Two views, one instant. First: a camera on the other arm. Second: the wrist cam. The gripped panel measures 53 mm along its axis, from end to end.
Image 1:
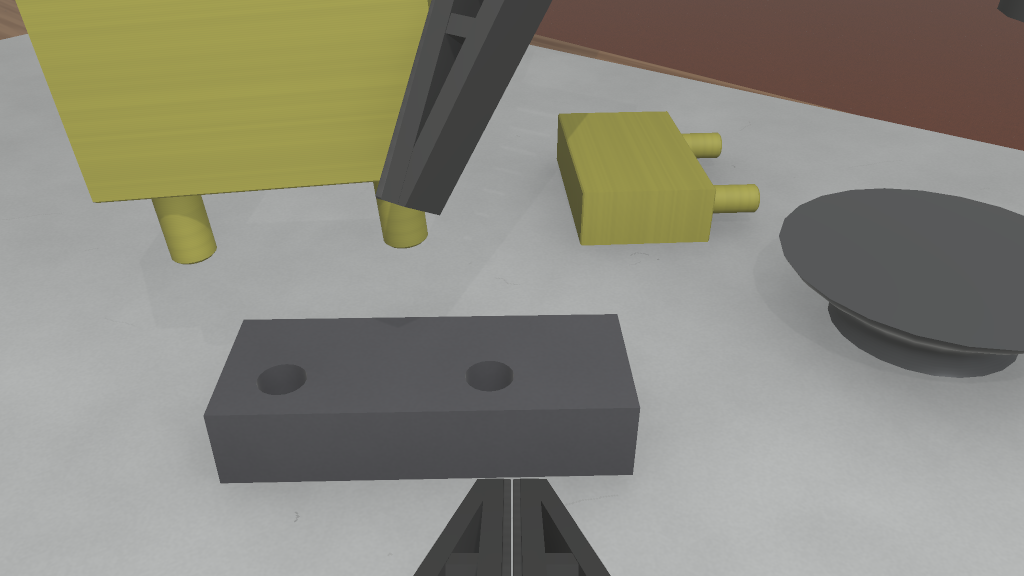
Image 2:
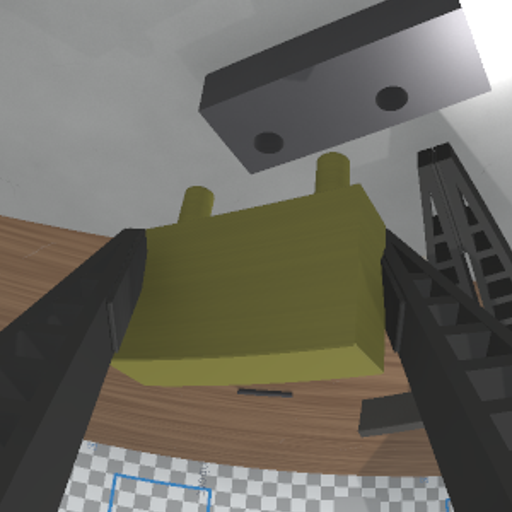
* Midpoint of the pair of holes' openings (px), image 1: (386,377)
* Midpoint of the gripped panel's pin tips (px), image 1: (300,246)
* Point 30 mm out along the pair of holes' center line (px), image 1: (372,241)
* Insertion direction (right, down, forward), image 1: [0.00, 0.84, 0.54]
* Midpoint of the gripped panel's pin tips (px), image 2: (263,178)
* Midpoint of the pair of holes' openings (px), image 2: (328,121)
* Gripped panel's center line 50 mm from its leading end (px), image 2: (234,358)
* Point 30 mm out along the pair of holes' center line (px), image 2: (331,202)
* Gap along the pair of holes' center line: 23.7 mm
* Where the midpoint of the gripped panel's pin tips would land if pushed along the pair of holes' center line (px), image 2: (267,117)
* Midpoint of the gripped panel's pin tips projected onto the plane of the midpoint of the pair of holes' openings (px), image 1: (315,349)
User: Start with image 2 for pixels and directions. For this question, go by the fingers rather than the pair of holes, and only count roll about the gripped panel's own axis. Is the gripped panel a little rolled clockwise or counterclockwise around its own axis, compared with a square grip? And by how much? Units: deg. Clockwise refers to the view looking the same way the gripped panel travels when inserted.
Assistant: Counterclockwise, 28.7 degrees
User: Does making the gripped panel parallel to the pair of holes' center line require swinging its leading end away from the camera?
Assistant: Yes
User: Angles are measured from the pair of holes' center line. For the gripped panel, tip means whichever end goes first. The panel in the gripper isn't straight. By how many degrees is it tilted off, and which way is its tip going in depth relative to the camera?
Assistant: 2.2°, tip toward the camera
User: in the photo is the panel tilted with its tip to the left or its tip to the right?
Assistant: right
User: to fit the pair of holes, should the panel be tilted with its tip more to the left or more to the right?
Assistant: left
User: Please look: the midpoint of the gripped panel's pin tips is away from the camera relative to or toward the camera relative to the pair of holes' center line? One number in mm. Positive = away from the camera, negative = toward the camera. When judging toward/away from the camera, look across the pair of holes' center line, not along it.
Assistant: -1.6
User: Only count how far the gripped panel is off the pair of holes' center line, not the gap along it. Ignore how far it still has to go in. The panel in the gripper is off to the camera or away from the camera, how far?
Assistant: To the camera, 1.6 mm.
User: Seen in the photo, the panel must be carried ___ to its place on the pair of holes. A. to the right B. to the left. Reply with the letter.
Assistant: A
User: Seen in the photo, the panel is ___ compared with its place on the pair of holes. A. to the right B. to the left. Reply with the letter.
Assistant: B
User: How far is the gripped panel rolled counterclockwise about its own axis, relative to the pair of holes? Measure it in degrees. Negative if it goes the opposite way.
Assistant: -1.0
